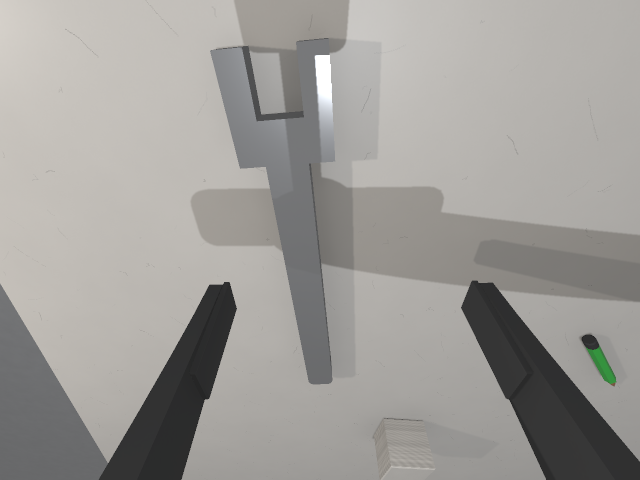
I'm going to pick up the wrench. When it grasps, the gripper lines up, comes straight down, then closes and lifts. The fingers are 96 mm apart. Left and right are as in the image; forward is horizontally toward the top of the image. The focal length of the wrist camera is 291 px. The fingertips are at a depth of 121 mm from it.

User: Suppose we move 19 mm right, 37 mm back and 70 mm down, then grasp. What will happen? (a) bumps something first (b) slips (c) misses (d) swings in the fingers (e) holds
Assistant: a

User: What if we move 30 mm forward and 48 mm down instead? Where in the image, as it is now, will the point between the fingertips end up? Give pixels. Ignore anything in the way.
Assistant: (345, 179)
